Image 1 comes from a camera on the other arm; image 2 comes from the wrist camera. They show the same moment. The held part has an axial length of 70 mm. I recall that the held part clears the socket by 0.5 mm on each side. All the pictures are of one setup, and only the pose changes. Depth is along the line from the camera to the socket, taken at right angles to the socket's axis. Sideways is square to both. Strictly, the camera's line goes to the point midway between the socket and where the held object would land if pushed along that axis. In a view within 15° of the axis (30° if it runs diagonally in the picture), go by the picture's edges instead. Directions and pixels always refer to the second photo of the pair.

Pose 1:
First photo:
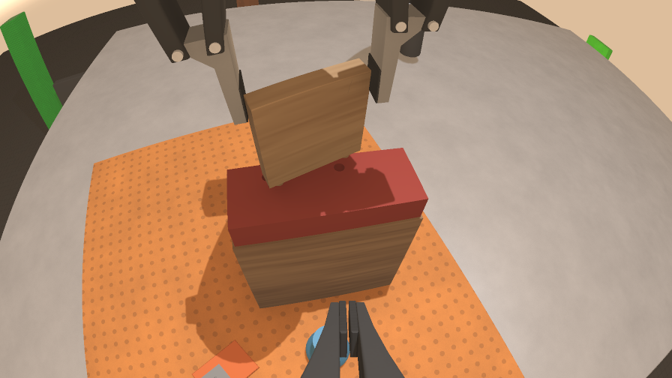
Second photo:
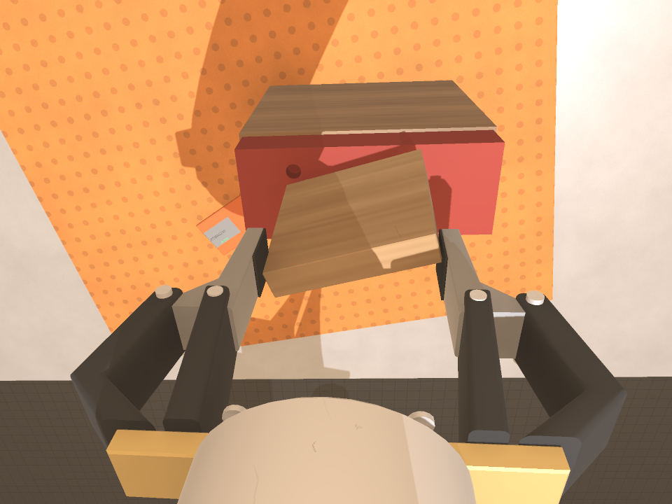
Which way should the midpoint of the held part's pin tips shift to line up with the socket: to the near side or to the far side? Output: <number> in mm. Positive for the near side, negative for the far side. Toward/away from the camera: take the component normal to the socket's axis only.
0.0
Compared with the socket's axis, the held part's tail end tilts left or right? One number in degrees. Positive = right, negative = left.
-3
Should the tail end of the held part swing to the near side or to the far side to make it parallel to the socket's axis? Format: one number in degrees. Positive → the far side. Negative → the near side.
-7
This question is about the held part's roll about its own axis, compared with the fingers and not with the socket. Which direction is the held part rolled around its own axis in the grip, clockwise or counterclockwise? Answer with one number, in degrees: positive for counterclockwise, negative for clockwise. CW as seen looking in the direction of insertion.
+16
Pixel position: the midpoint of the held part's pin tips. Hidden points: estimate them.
(356, 171)
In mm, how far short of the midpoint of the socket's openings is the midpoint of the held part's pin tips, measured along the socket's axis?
2.3 mm

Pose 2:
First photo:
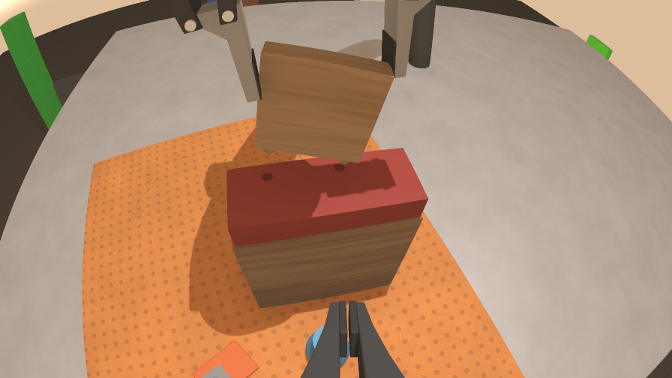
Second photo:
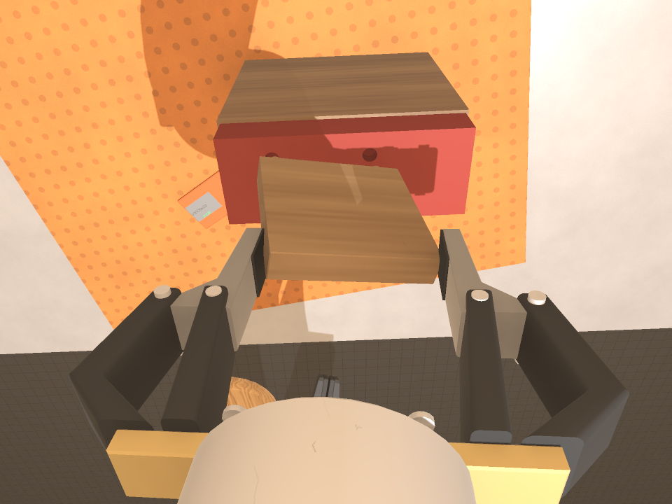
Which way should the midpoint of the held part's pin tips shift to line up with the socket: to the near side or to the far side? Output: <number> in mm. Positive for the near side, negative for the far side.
-1.2
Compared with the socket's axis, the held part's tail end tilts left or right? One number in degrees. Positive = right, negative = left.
+8
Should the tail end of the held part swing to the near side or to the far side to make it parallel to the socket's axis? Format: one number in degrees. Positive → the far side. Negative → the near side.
-5
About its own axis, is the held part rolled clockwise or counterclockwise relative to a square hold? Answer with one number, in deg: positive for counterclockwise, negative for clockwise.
-14
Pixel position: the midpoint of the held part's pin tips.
(325, 166)
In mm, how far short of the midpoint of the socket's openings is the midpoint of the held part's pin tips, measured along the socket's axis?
12.6 mm

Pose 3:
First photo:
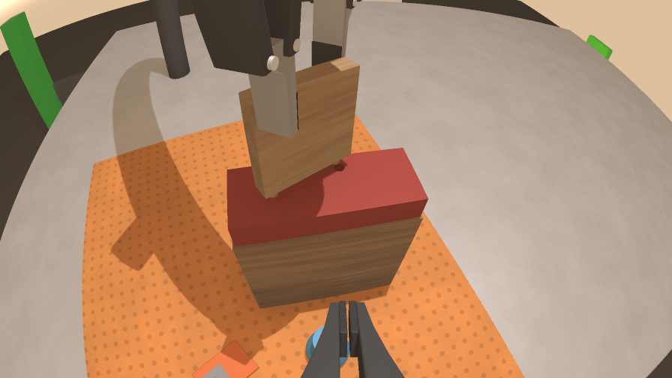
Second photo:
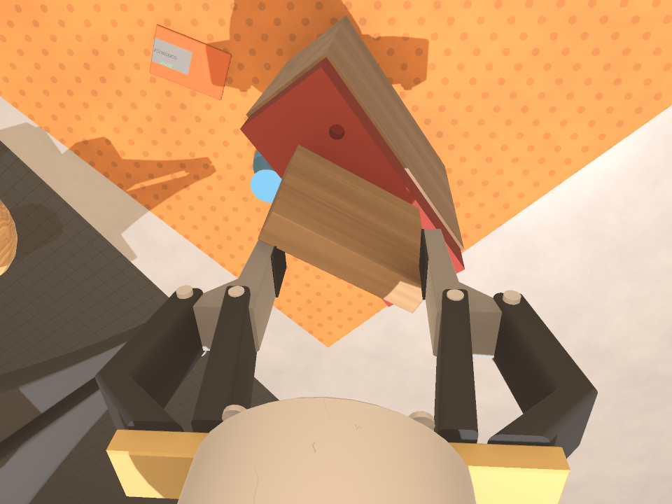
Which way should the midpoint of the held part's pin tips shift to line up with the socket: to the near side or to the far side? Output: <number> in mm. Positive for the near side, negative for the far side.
+4.3
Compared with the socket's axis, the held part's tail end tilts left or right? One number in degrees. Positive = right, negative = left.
+1
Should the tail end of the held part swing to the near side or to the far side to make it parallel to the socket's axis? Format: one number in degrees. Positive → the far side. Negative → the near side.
+1
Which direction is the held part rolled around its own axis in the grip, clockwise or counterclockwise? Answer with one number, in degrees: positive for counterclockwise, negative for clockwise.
-30
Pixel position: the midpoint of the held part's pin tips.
(354, 181)
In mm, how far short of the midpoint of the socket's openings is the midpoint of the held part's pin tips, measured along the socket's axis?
2.2 mm

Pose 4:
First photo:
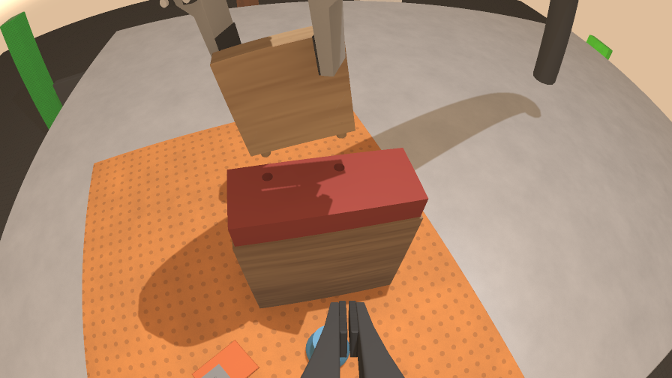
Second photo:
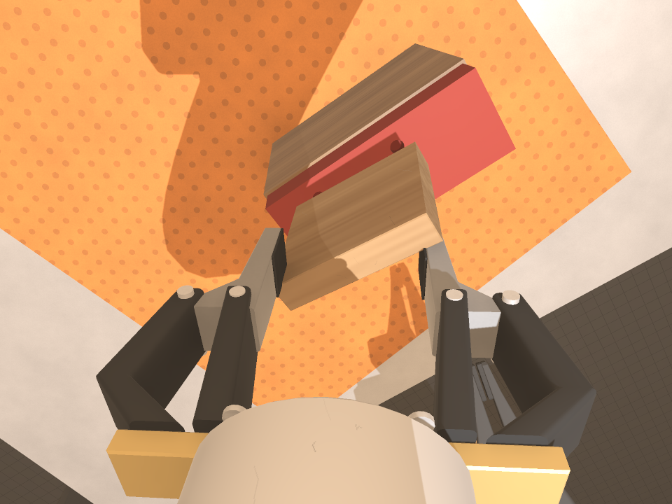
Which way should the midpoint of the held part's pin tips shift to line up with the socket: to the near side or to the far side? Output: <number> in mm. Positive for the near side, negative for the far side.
-3.3
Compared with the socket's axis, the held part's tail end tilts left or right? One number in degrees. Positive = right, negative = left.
-10
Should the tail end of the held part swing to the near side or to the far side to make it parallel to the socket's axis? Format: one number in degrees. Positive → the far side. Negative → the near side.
-3
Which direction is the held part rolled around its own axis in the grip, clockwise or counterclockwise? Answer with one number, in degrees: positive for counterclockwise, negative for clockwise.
+30
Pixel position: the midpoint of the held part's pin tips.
(360, 179)
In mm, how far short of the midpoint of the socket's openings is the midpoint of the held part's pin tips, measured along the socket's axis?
20.2 mm

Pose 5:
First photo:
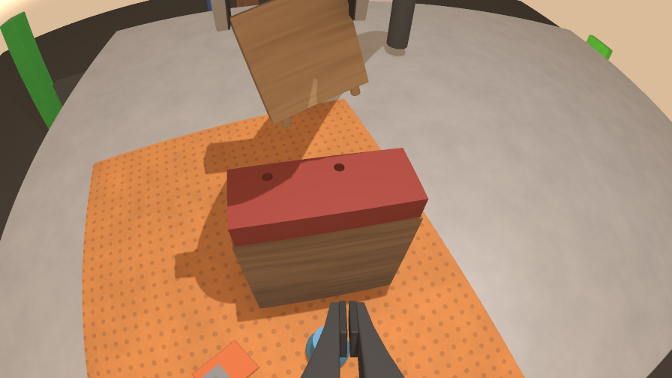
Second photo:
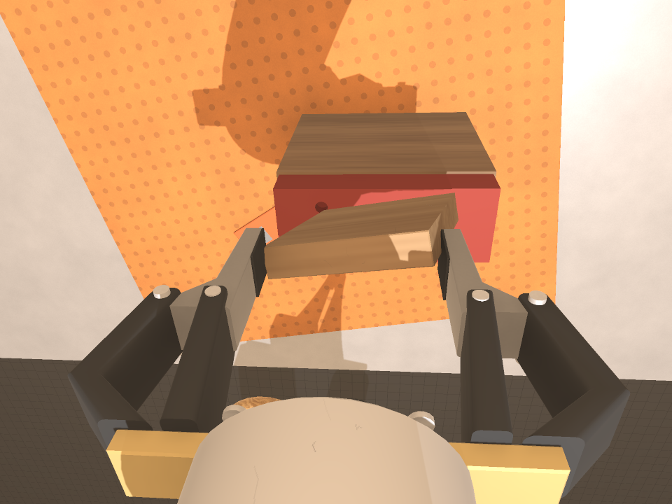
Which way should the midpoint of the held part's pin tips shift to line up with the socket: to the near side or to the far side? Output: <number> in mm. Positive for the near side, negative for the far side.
-15.9
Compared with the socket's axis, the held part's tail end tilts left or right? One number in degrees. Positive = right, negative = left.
-16
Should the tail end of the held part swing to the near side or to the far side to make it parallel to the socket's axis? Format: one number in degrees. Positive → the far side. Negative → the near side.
+14
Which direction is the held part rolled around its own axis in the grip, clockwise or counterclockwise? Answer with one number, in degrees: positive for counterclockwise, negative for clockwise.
+11
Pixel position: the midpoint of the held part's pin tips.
(392, 211)
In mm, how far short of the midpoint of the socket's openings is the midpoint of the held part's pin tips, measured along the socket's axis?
35.3 mm
